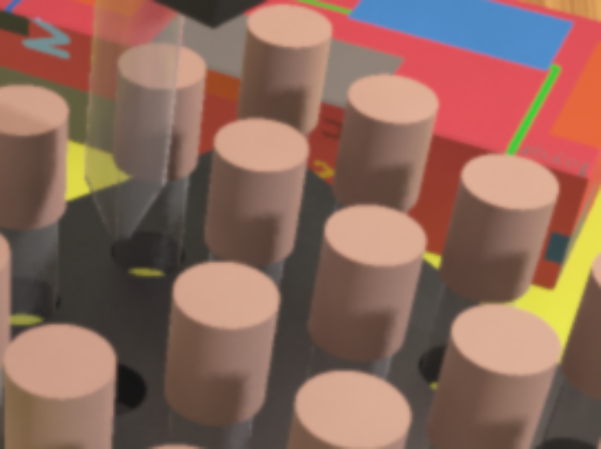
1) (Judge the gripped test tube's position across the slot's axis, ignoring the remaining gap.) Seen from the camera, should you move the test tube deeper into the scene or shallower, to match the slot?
Shallower
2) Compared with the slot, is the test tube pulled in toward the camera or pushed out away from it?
Pushed out
